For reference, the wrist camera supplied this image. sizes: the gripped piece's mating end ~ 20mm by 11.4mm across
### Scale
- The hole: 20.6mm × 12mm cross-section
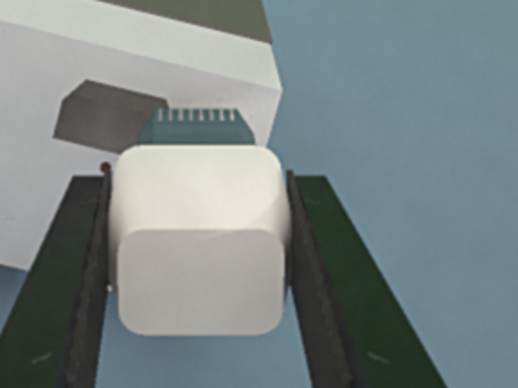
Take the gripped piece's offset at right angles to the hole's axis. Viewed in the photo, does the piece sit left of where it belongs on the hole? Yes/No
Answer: No
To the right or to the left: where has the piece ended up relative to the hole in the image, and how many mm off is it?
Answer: To the right, 13.6 mm
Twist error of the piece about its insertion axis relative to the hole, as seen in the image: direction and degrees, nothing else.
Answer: counterclockwise 14.6°
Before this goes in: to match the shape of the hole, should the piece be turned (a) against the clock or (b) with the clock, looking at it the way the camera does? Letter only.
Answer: b
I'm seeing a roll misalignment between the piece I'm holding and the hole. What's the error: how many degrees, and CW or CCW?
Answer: 14.6° CCW
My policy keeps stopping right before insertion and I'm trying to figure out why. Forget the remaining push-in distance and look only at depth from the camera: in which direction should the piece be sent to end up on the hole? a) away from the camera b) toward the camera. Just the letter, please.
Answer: b
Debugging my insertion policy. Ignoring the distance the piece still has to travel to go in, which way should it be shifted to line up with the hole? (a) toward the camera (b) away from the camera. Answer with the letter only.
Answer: a
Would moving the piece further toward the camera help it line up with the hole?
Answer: Yes
